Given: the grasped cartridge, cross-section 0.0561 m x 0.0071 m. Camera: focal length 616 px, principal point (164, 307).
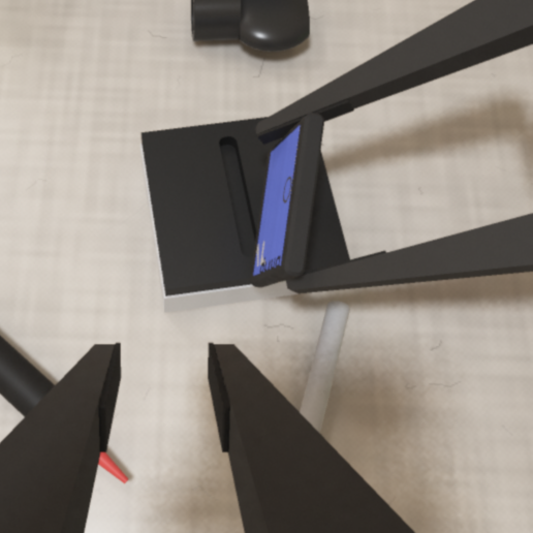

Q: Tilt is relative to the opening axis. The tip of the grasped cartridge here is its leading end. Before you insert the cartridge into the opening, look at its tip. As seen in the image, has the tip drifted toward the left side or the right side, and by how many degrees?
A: The left side, 13 degrees
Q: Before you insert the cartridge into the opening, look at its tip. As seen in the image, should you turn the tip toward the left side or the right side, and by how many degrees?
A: The right side, 13 degrees
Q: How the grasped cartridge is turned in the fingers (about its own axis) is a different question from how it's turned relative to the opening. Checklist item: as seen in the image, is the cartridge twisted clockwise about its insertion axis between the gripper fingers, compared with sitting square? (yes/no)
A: Yes
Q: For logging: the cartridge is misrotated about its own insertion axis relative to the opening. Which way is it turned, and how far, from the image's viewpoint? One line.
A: clockwise 16 degrees
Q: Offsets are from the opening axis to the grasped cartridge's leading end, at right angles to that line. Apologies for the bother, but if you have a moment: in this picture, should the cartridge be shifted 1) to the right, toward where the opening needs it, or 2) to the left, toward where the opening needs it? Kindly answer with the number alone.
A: 2
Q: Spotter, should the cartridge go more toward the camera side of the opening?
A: No
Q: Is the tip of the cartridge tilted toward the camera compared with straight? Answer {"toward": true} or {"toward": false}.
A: {"toward": false}
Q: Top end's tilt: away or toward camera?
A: toward
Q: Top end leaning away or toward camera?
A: toward
